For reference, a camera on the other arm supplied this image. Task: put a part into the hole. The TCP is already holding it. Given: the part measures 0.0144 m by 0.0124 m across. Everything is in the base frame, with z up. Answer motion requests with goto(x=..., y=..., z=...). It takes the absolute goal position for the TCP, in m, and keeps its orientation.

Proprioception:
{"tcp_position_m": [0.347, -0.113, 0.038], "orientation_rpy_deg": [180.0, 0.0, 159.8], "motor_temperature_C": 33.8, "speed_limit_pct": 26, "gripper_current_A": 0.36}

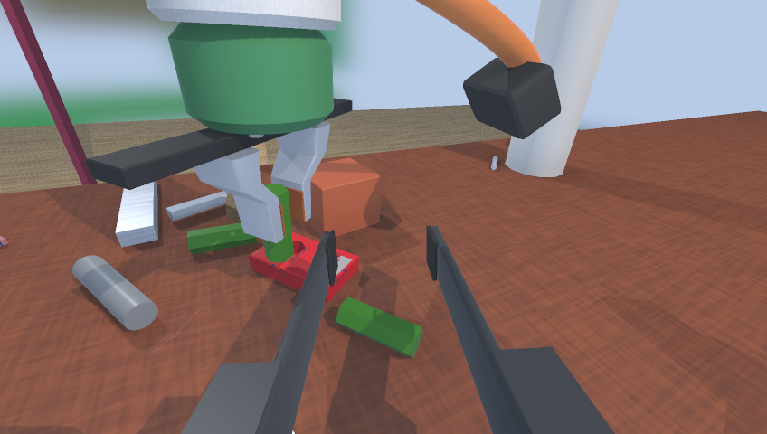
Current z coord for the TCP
0.038 m
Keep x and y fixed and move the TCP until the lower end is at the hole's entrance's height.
goto(x=0.347, y=-0.113, z=0.030)
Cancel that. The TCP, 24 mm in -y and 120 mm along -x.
goto(x=0.227, y=-0.137, z=0.038)
